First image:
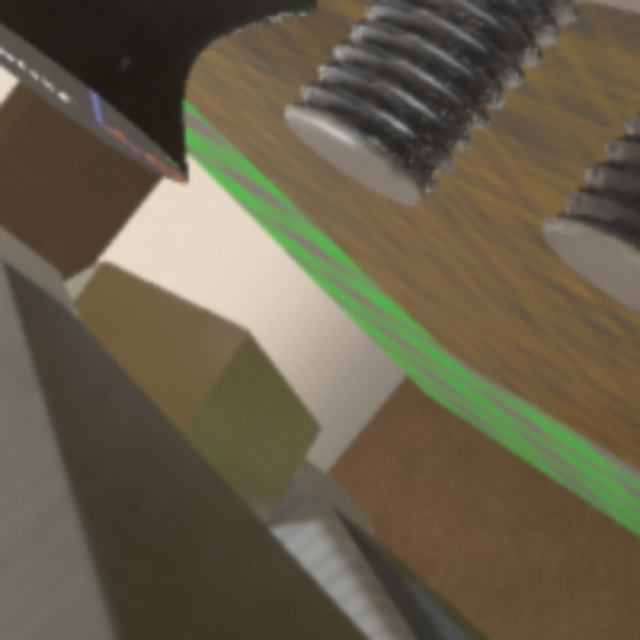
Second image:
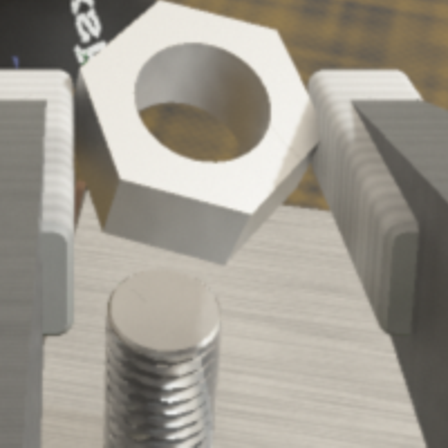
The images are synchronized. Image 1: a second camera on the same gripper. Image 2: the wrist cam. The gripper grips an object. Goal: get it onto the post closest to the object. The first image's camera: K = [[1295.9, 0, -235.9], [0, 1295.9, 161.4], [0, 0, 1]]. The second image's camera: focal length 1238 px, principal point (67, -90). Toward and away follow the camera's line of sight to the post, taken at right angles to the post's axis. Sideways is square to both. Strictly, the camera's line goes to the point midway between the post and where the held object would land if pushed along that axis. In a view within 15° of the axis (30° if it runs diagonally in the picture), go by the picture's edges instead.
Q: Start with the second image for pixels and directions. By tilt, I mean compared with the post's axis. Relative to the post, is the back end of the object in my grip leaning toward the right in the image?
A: Yes
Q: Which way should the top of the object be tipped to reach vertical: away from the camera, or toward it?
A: away
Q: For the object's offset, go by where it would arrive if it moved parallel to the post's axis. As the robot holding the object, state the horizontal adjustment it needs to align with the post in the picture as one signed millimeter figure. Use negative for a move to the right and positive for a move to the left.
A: +0.7 mm
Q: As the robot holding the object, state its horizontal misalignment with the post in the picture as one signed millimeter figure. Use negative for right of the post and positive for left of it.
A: -0.7 mm
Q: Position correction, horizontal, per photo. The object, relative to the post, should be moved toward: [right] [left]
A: Left
